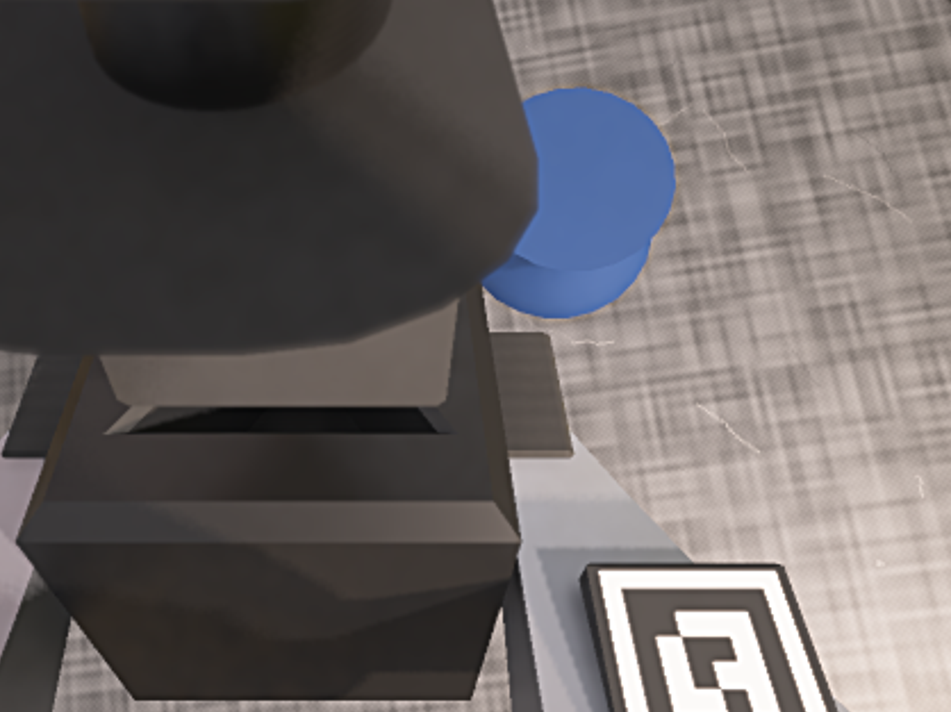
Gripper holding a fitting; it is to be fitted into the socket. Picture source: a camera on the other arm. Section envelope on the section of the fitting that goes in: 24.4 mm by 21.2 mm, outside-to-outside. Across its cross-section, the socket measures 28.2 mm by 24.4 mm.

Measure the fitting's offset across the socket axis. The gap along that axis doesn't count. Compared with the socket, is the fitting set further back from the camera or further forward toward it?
Further forward
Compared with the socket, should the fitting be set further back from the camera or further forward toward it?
Further back
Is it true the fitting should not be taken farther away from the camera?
No
